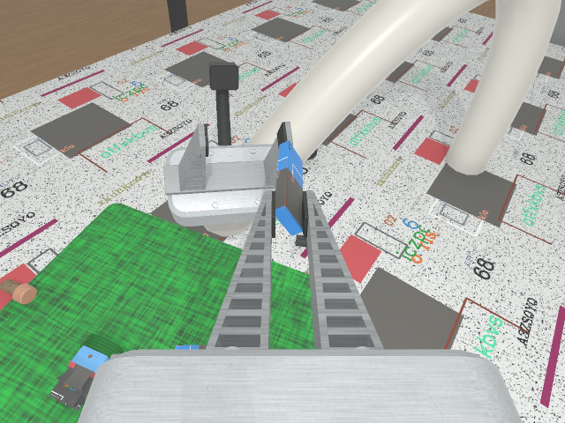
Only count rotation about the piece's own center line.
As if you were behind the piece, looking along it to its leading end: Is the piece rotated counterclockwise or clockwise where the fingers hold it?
Counterclockwise
